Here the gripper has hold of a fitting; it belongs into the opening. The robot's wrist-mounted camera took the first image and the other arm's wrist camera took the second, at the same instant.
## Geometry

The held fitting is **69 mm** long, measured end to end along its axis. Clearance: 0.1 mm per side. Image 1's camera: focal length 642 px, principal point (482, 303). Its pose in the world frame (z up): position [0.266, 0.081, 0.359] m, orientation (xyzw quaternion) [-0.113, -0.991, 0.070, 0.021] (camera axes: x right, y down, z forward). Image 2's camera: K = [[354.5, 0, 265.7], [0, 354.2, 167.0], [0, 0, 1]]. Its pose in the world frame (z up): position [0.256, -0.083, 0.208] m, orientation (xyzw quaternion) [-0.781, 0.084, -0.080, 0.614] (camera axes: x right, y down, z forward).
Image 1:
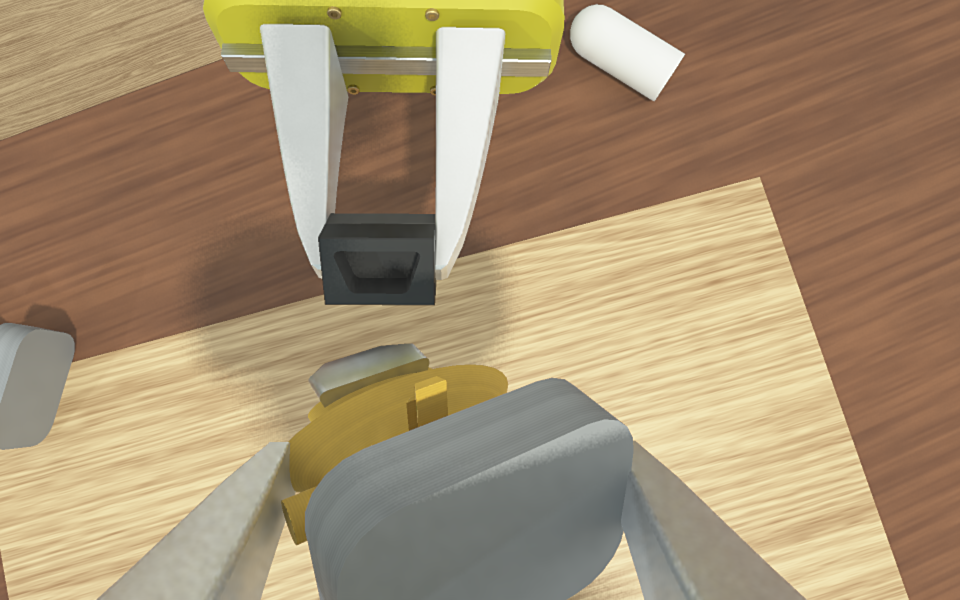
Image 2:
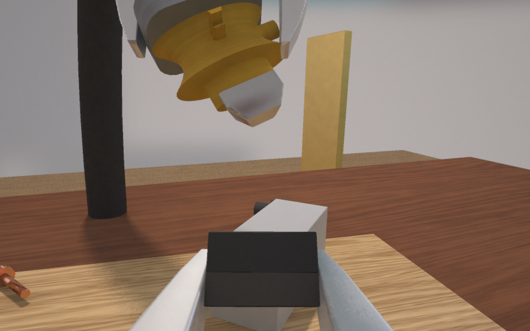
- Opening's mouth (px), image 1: (378, 272)
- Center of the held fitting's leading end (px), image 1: (355, 369)
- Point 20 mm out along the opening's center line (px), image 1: (370, 300)
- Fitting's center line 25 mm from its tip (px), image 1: (396, 421)
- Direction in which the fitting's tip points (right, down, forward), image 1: [-0.52, -0.39, 0.76]
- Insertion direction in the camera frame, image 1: [-0.04, -0.46, 0.89]
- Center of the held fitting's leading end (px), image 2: (263, 117)
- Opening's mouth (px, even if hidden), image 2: (262, 237)
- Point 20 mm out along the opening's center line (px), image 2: (262, 187)
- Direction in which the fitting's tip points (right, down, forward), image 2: [0.49, 0.81, -0.32]
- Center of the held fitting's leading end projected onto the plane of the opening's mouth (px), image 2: (263, 239)
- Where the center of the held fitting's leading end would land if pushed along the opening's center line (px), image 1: (377, 280)
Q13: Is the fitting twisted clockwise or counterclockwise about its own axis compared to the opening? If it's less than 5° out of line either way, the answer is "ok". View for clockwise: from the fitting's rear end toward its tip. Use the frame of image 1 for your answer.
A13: ok
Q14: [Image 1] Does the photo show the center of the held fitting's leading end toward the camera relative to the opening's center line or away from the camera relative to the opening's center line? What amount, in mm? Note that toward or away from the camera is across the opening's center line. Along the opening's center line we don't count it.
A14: 2.8 mm away
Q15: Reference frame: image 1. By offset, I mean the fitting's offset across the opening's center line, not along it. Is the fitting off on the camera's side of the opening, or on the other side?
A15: the other side
